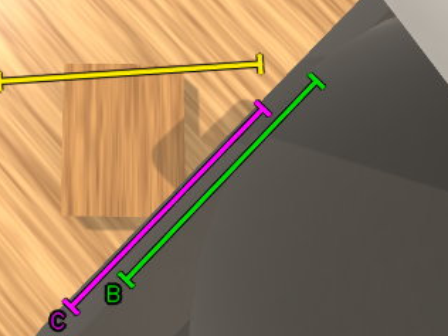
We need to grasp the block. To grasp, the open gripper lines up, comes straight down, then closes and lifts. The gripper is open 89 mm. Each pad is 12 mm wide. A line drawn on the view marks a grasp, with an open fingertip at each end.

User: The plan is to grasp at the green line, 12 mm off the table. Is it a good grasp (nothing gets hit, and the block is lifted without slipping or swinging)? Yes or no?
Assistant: No
